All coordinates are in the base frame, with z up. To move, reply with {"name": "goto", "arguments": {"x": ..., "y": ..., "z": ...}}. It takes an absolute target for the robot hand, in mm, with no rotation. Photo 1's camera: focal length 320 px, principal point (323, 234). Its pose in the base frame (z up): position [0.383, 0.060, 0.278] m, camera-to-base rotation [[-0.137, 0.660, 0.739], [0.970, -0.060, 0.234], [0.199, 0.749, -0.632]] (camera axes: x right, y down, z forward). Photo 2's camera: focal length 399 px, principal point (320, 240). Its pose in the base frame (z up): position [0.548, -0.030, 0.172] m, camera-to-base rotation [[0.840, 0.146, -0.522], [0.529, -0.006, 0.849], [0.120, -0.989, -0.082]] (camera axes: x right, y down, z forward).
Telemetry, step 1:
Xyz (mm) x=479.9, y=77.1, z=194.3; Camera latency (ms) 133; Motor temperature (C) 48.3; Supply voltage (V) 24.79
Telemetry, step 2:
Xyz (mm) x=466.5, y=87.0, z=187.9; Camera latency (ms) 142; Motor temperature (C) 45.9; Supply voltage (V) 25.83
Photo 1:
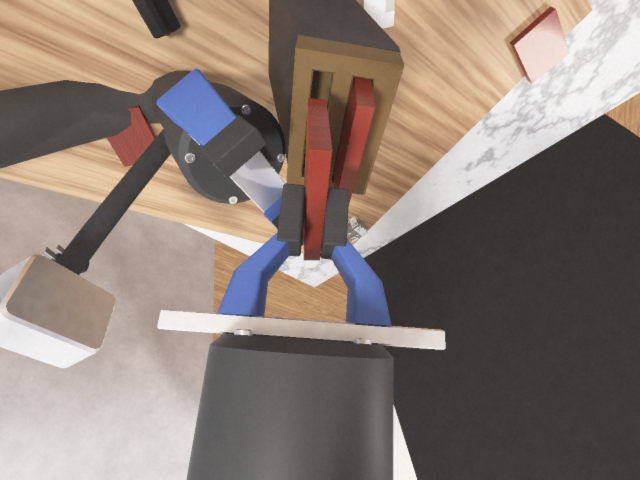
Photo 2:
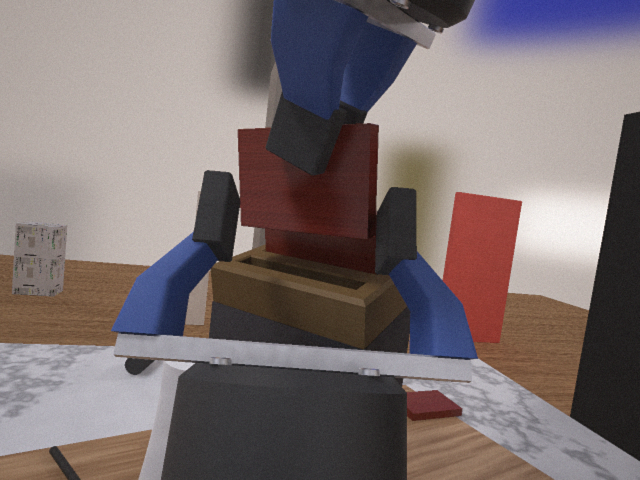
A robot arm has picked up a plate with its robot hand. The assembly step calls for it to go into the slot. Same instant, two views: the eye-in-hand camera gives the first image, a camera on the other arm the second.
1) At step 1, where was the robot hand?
x=479.9, y=77.1, z=194.3

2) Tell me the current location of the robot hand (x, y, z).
x=466.5, y=87.0, z=187.9
